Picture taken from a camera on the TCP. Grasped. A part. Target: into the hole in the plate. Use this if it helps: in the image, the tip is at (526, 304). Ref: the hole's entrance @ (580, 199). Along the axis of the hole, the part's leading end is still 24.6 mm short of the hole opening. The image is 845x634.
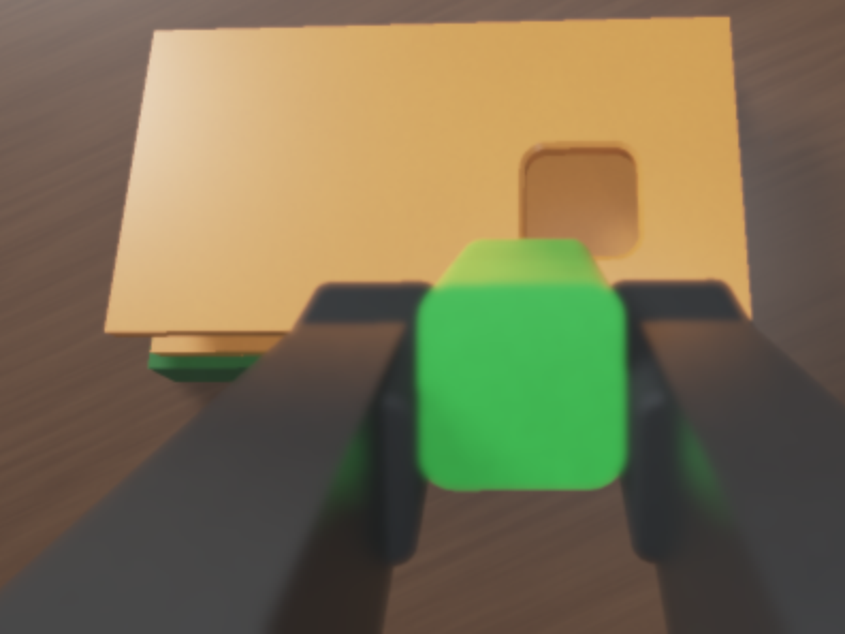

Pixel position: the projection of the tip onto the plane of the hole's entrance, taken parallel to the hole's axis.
(542, 351)

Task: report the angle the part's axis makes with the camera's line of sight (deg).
8

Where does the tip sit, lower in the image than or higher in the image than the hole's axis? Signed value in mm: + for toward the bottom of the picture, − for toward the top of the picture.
18.4

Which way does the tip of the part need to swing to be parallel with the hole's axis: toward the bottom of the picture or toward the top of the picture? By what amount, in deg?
21° down

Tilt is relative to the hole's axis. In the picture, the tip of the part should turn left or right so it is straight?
right

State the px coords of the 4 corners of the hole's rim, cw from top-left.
(524, 146), (636, 144), (640, 254), (523, 255)

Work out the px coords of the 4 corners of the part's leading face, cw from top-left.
(461, 239), (591, 238), (592, 370), (461, 371)

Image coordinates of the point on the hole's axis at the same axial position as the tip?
(575, 122)

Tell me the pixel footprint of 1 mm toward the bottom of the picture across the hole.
7.8

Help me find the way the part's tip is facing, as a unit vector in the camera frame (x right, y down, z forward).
[0.00, 0.03, 1.00]

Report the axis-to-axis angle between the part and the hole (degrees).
21
